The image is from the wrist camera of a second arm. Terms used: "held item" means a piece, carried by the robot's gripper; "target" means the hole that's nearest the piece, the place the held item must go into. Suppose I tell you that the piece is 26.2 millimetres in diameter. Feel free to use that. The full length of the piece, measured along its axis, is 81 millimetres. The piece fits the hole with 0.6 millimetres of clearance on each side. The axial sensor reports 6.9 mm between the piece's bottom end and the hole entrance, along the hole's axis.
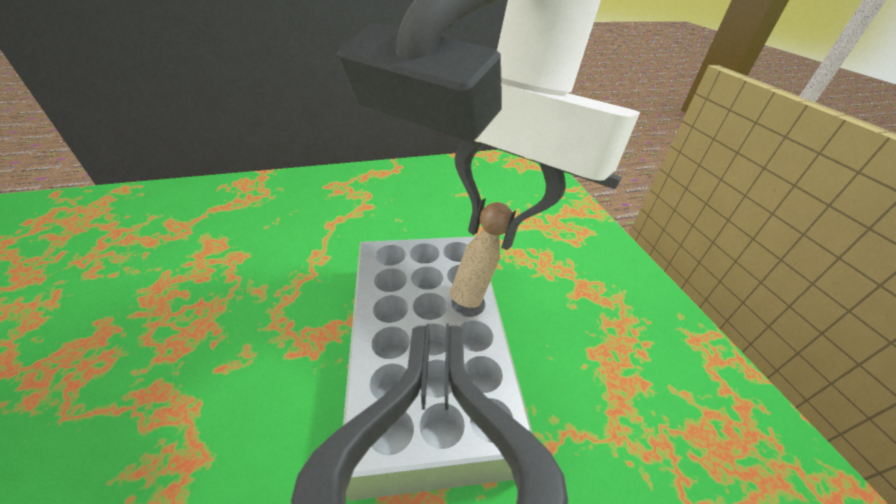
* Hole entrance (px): [468, 303]
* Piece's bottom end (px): [465, 297]
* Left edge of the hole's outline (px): [451, 301]
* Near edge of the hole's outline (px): [467, 316]
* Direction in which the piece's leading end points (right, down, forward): [-0.30, 0.84, 0.45]
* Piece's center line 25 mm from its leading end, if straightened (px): [467, 275]
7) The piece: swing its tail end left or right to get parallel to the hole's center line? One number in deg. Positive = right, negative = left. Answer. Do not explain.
-13
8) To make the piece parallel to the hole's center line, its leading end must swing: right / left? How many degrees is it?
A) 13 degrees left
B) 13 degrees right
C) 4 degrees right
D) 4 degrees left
B
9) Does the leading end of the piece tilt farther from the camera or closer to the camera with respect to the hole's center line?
Closer
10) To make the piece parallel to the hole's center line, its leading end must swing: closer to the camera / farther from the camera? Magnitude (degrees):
15 degrees farther
